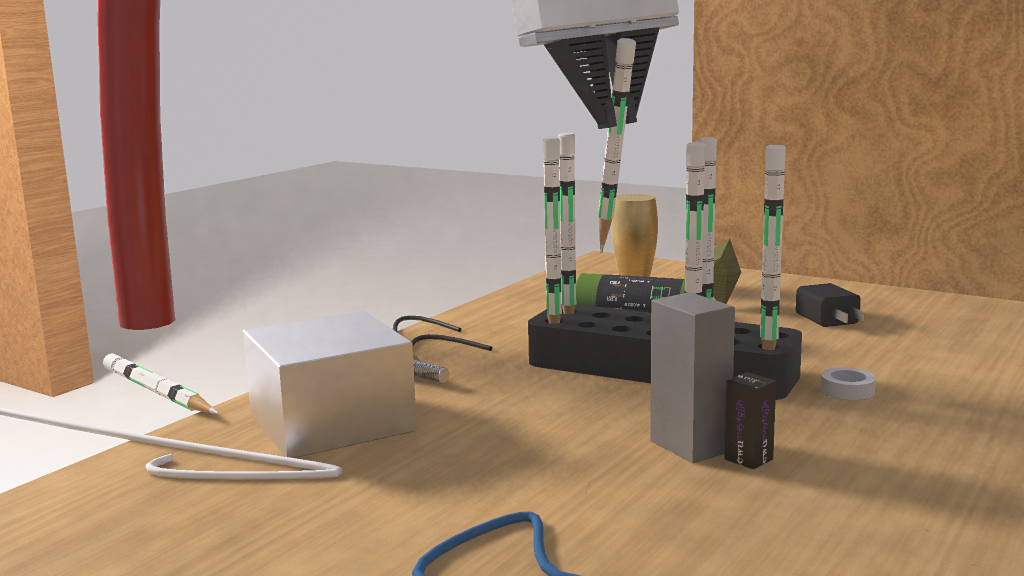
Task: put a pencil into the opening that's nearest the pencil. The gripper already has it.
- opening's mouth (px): (601, 315)
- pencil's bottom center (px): (601, 253)
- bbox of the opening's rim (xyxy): [591, 312, 610, 317]
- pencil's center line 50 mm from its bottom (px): (610, 180)
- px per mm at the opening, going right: 1.5
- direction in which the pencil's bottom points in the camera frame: [-0.07, 0.90, 0.44]
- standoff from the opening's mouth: 42.0 mm
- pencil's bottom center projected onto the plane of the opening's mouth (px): (601, 315)

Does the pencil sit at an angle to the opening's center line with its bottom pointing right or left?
left

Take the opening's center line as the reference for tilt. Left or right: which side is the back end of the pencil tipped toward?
Right

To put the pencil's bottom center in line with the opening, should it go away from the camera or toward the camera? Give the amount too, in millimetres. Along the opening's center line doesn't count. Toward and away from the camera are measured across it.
Hard to tell from this view: probably between 5.0 mm toward and 5.0 mm away. A closer look or another angle would help.

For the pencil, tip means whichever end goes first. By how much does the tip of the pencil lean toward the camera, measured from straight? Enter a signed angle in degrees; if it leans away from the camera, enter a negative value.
-11°

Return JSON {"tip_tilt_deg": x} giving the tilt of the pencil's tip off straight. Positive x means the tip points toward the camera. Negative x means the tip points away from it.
{"tip_tilt_deg": -11}
